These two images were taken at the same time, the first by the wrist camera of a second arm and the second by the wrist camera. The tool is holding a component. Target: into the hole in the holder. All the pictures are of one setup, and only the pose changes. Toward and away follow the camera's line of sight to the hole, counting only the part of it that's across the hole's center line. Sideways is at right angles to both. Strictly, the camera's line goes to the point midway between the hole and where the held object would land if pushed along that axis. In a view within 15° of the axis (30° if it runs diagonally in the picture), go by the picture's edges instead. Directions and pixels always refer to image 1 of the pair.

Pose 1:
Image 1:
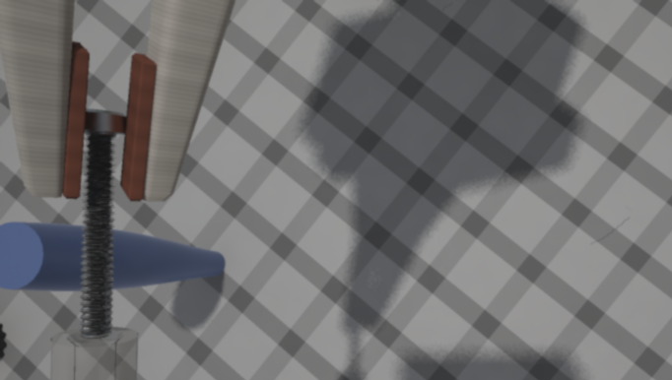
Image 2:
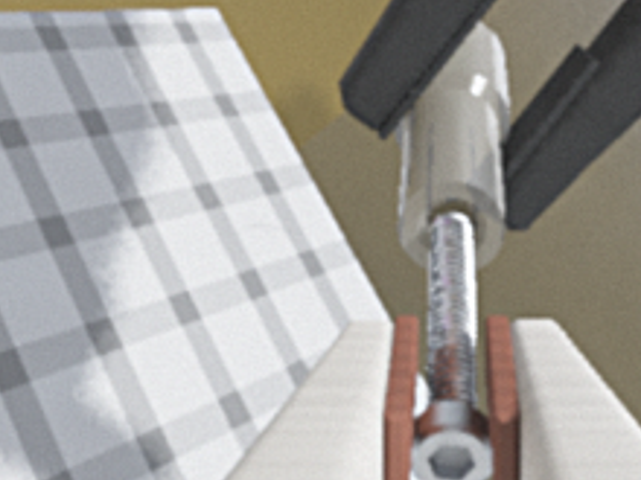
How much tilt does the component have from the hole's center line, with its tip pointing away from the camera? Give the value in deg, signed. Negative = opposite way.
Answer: 0.0
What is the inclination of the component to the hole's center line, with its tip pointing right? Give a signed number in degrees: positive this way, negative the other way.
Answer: 0.0
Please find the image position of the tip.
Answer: (96, 335)

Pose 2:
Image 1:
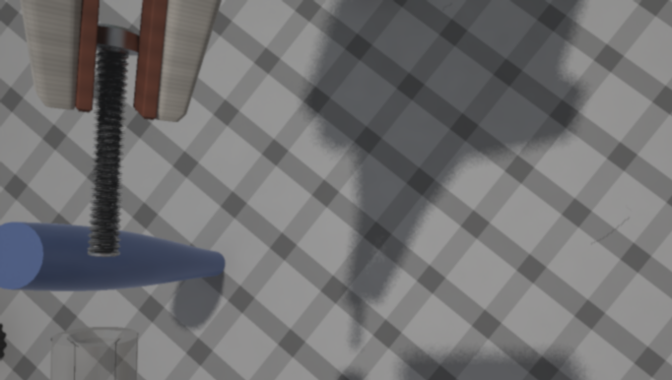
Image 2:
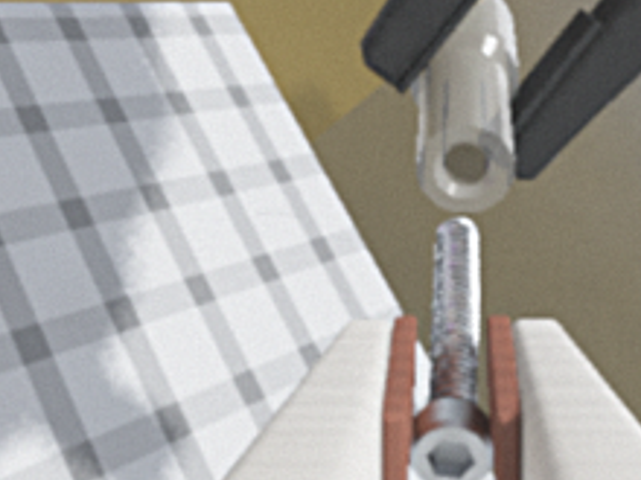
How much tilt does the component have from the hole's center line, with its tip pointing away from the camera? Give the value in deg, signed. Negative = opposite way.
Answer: 1.1
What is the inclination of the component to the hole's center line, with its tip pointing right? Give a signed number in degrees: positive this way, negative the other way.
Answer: -1.1
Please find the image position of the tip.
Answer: (103, 254)

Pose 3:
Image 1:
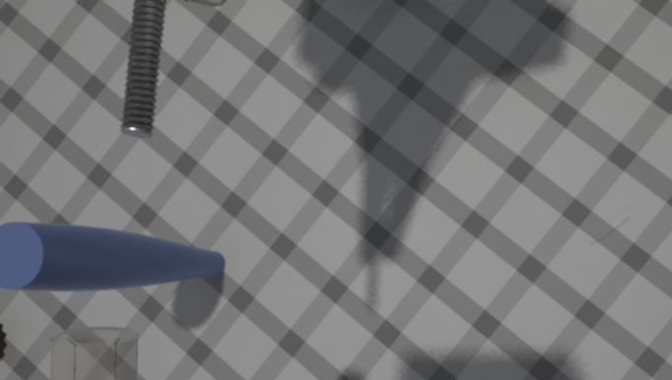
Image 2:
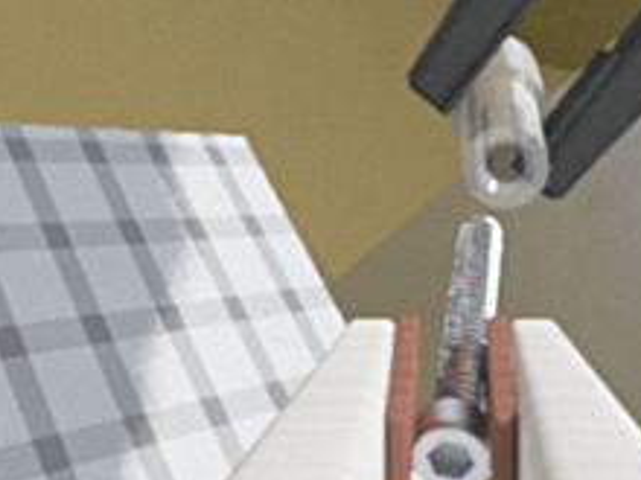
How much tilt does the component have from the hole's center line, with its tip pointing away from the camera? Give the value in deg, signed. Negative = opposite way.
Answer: -9.1
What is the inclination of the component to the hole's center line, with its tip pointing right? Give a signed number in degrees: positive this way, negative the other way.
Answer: -4.1
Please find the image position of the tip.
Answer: (136, 134)

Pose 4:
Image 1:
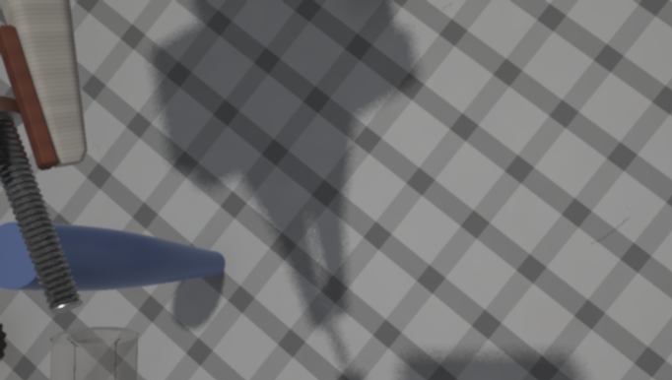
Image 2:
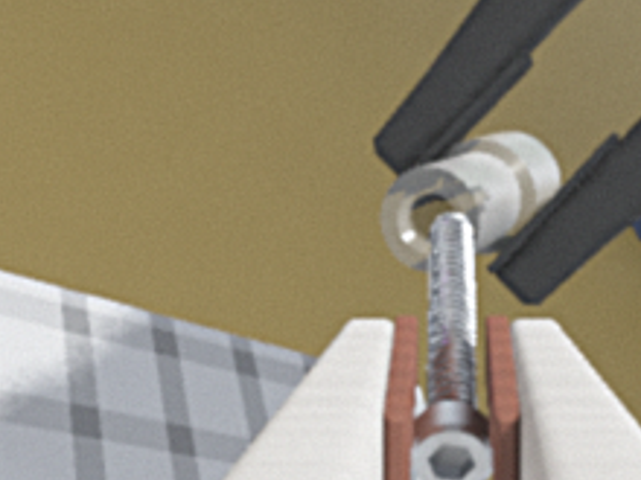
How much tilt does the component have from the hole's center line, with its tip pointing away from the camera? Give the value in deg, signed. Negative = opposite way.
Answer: -22.6
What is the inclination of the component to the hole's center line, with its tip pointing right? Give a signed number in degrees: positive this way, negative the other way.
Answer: 18.4
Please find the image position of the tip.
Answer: (67, 308)

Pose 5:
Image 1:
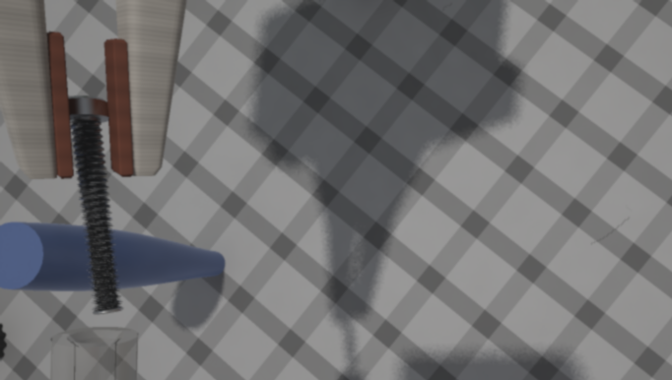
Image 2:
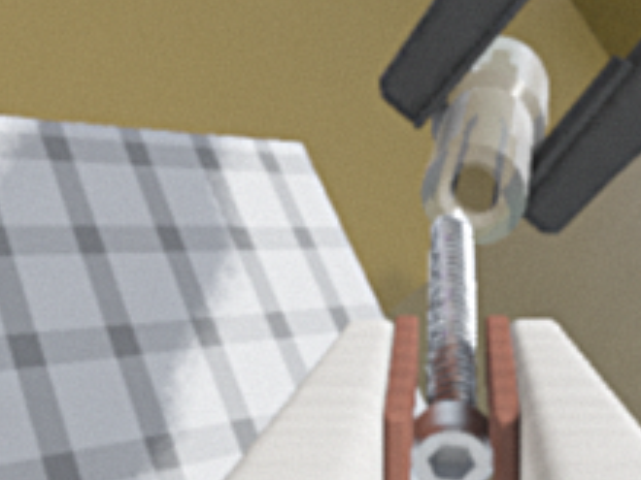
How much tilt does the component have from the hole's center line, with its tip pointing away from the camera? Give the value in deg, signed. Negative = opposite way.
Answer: -8.6
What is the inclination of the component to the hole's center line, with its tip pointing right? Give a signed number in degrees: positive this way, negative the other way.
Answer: 7.1
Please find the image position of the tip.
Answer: (108, 312)

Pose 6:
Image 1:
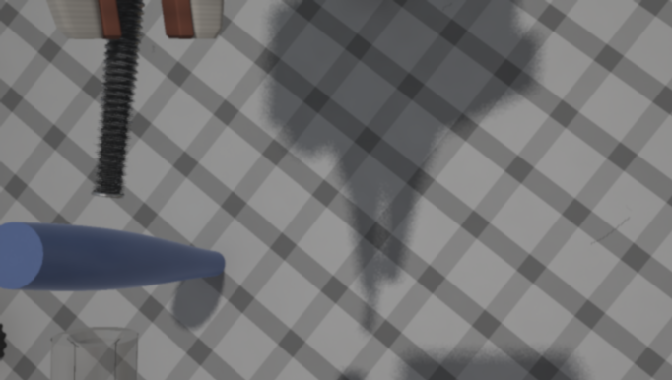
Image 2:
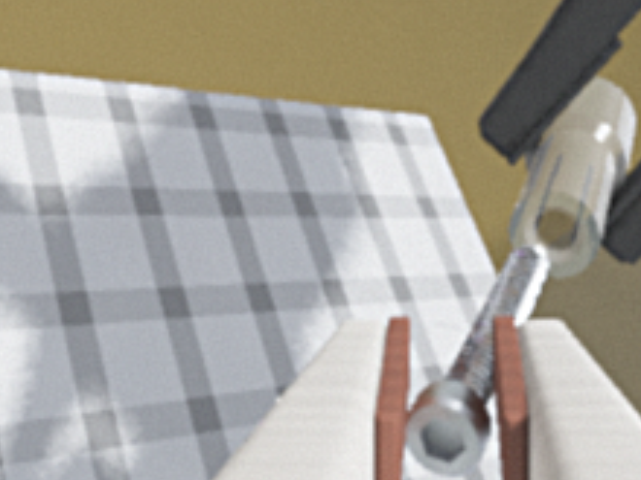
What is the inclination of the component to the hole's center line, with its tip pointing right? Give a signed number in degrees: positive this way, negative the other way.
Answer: -3.8
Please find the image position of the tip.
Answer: (108, 196)
